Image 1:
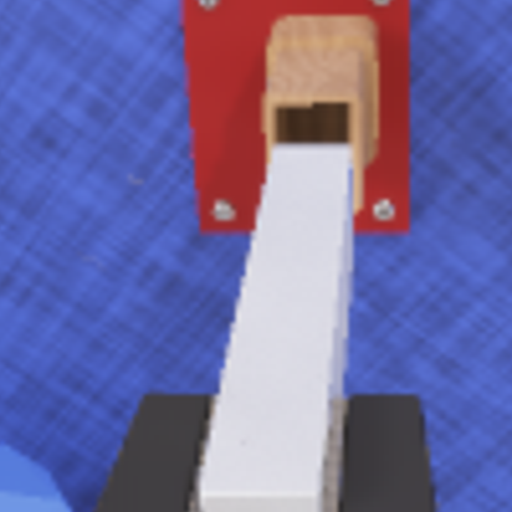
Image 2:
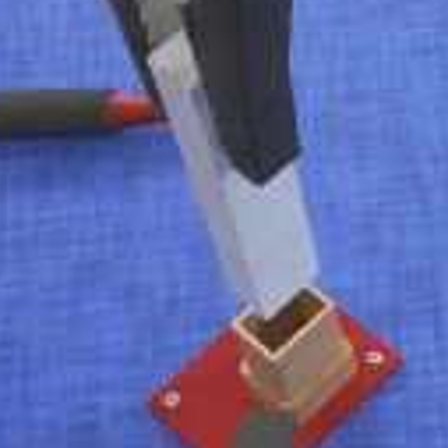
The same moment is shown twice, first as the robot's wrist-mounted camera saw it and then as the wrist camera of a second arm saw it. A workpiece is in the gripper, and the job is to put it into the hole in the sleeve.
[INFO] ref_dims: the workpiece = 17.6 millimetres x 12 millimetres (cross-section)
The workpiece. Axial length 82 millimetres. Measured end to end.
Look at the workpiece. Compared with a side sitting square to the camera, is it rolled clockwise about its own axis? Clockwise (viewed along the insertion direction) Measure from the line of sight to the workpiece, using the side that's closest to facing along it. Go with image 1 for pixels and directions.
No
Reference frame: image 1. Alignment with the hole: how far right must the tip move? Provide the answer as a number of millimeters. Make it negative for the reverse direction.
-1.2
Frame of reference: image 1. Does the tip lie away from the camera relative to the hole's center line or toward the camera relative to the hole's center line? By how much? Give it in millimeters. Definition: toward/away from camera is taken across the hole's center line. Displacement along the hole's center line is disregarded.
0.3 mm toward
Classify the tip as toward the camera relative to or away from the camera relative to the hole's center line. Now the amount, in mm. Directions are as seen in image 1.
0.3 mm toward
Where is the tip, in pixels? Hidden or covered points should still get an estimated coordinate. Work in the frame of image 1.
[314, 196]
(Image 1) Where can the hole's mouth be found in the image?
[313, 154]
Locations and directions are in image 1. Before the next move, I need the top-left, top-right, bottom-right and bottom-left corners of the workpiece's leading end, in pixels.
[276, 148], [349, 147], [351, 243], [281, 243]
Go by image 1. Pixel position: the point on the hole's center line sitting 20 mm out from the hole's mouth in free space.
[304, 208]
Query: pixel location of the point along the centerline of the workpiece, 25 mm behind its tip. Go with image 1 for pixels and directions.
[303, 276]
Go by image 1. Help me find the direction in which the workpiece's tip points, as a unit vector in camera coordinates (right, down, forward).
[0.00, -0.52, 0.85]
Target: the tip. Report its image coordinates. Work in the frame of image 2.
[276, 283]
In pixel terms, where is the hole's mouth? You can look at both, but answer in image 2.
[282, 314]
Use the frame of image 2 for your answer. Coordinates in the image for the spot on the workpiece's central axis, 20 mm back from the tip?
[262, 236]
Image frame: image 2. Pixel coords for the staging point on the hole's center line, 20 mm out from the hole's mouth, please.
[269, 271]
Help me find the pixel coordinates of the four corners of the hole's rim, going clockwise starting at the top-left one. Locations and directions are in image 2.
[238, 324], [291, 276], [327, 305], [273, 354]
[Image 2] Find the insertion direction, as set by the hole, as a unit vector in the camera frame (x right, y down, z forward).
[0.03, 0.50, 0.87]
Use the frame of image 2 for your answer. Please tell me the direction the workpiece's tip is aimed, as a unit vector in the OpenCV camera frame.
[0.03, 0.50, 0.87]
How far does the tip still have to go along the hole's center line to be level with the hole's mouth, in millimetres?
16.1 mm
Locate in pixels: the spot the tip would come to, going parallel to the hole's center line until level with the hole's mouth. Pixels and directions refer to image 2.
[286, 317]
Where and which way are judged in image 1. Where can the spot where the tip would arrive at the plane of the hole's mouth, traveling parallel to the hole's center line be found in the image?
[321, 153]
